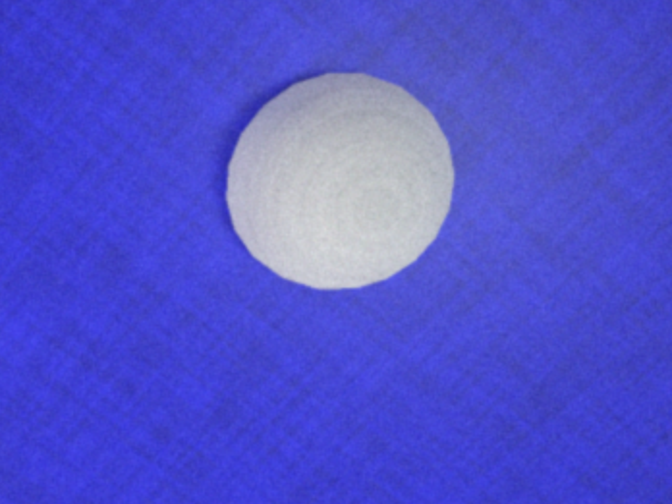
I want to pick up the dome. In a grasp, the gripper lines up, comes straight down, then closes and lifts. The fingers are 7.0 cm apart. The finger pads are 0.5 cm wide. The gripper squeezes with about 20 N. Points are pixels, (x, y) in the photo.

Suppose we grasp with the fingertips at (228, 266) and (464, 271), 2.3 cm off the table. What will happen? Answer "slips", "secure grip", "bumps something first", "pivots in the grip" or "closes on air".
slips
